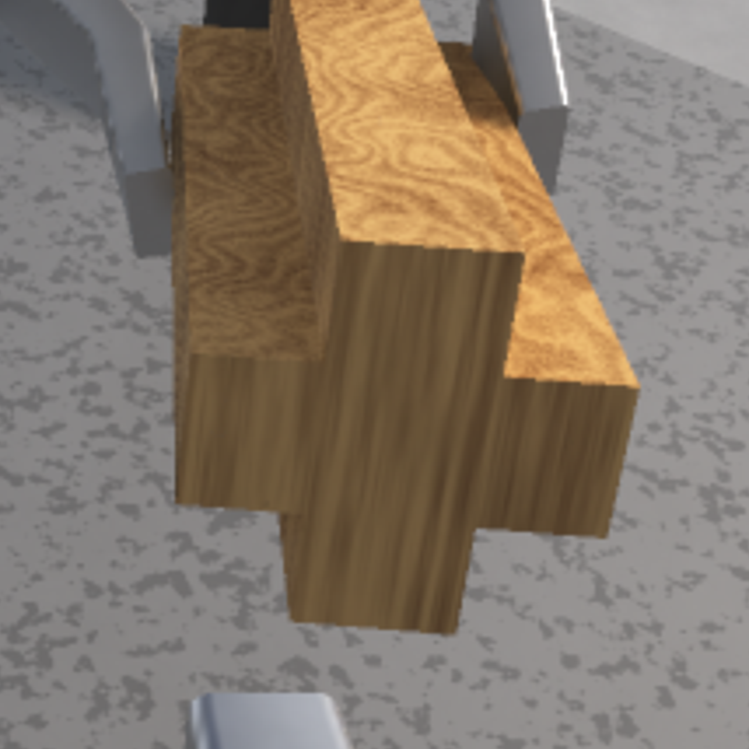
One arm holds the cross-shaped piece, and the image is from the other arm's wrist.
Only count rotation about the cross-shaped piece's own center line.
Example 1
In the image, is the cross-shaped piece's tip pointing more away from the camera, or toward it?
toward

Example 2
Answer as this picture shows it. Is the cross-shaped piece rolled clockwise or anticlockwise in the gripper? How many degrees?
12 degrees clockwise

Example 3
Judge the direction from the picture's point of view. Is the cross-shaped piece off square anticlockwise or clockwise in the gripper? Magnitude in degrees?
12 degrees clockwise

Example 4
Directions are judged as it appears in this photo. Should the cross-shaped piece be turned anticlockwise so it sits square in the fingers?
yes
